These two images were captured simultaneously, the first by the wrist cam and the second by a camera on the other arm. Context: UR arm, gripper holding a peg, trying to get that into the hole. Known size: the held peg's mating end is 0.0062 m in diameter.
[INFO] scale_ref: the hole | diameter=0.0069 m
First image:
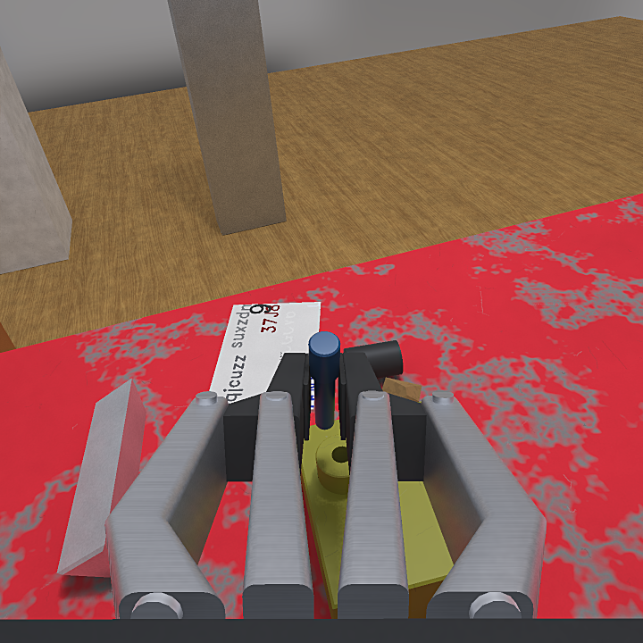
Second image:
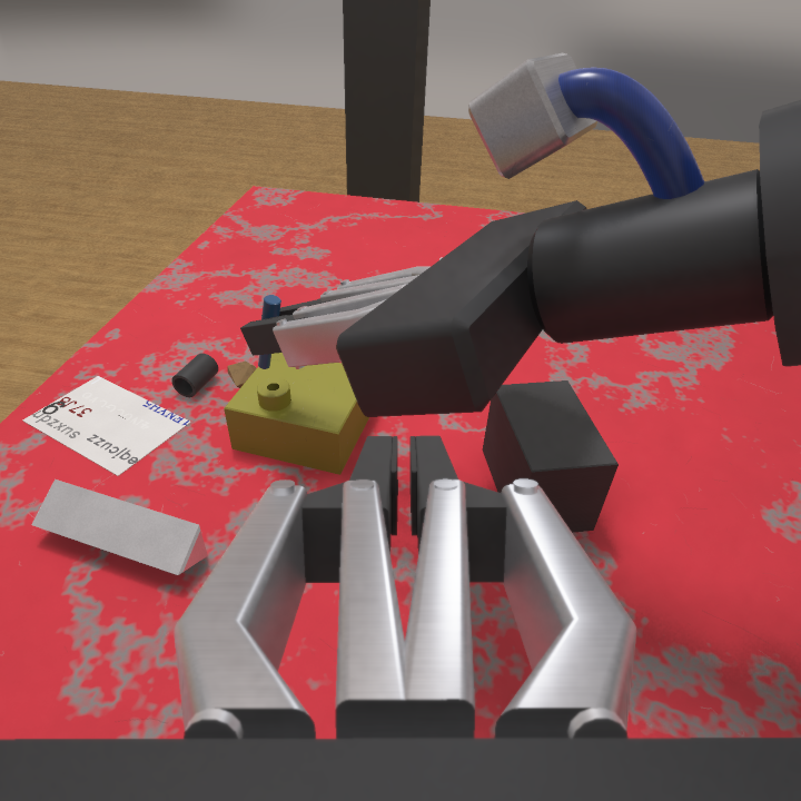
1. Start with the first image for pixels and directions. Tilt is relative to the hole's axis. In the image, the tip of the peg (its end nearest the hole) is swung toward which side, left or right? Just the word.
left
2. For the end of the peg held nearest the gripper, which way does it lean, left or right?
right
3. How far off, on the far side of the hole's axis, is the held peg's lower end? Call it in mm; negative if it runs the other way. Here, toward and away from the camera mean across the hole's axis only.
+0.7
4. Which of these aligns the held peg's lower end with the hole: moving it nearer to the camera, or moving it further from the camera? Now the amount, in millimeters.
0.7 mm nearer
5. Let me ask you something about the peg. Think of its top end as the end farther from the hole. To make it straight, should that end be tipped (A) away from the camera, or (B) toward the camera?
A
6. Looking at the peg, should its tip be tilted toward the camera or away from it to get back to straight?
toward
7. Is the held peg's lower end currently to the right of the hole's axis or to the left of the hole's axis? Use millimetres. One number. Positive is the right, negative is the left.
-4.6
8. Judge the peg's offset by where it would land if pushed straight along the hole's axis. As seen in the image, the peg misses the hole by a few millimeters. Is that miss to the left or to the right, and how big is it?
To the left, 4.6 mm
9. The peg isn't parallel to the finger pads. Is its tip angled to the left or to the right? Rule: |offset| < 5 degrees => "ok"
ok
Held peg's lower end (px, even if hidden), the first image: (324, 422)
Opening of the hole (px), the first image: (341, 454)
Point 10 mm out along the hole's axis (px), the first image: (340, 435)
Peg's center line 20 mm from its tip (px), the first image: (324, 389)
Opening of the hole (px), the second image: (273, 386)
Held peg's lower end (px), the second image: (263, 366)
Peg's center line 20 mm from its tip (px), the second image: (267, 336)
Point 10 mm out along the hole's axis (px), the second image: (271, 372)
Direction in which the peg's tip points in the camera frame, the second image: [-0.25, 0.72, 0.64]
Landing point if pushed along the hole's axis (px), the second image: (267, 391)
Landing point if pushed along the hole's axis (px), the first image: (328, 453)
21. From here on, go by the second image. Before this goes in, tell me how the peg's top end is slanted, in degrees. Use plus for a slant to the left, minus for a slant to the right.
-11.4°
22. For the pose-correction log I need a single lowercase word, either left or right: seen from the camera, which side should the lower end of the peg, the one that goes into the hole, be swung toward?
right
